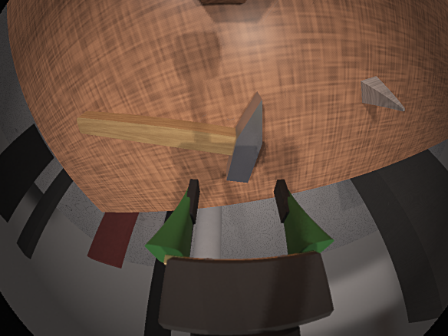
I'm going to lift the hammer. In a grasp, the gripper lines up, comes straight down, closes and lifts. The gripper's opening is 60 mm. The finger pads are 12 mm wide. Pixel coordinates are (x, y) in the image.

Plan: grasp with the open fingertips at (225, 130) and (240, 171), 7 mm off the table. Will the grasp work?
No
